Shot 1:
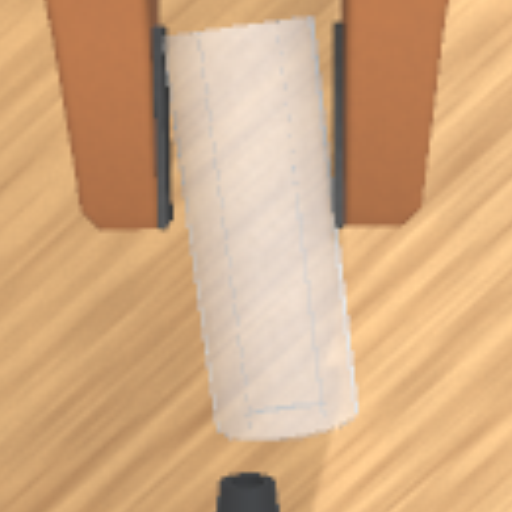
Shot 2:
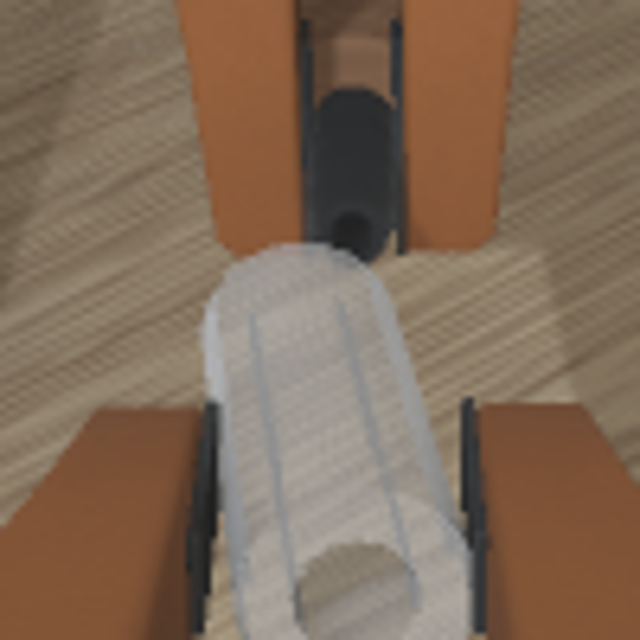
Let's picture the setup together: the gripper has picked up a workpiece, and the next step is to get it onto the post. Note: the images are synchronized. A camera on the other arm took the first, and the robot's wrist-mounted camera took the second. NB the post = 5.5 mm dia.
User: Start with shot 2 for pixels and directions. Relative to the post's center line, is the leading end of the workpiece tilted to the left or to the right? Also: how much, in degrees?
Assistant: 6° left
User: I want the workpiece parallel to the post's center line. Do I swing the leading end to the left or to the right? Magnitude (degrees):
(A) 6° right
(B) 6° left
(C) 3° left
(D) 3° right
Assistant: A
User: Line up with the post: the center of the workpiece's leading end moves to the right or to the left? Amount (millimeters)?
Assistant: 2.8 mm right
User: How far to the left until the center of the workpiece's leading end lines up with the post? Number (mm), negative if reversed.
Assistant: -2.8
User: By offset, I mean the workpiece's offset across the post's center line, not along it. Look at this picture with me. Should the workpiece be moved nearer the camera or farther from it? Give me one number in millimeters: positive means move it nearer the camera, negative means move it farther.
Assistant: +4.8 mm
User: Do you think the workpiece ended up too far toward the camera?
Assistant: No
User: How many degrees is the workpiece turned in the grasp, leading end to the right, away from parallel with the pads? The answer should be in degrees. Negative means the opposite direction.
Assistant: -6
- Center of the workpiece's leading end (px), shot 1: (287, 421)
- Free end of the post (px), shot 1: (247, 481)
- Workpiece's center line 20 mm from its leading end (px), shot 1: (254, 165)
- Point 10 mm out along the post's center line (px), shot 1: (244, 352)
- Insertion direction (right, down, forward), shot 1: [0.02, 0.96, 0.27]
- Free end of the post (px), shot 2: (352, 234)
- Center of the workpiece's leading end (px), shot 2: (299, 331)
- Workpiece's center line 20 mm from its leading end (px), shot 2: (334, 495)
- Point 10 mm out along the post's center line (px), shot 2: (351, 303)
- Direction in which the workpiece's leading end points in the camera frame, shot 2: [-0.09, -0.33, 0.94]
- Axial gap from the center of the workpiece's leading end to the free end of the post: 3.4 mm
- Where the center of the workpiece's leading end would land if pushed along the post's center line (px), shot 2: (300, 307)
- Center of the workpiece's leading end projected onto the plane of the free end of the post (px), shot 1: (287, 463)
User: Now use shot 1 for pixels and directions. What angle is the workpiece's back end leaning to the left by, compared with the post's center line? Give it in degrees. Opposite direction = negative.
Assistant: 6
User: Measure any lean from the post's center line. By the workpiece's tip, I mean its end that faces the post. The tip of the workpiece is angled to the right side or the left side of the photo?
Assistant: It is angled to the right side.
